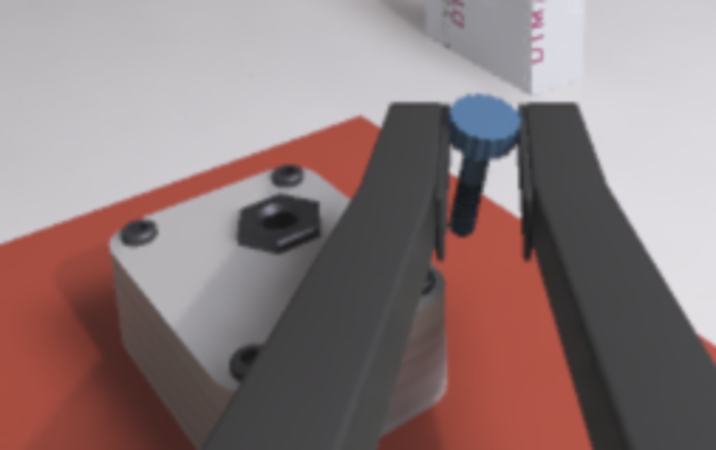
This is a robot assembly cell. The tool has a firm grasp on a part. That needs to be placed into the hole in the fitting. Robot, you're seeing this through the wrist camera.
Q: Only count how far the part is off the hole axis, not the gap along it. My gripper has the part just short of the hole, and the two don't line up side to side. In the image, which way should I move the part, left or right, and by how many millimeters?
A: Left, 32 mm
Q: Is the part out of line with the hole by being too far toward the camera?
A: Yes
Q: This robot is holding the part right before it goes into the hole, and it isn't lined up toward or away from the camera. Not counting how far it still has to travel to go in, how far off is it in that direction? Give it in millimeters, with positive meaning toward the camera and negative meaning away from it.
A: +9 mm
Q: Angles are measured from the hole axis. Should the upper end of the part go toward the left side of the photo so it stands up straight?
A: Yes
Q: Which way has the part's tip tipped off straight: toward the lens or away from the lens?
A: Away from the lens, by 13°.
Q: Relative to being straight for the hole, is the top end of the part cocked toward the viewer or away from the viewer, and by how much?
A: Toward the viewer, 13°
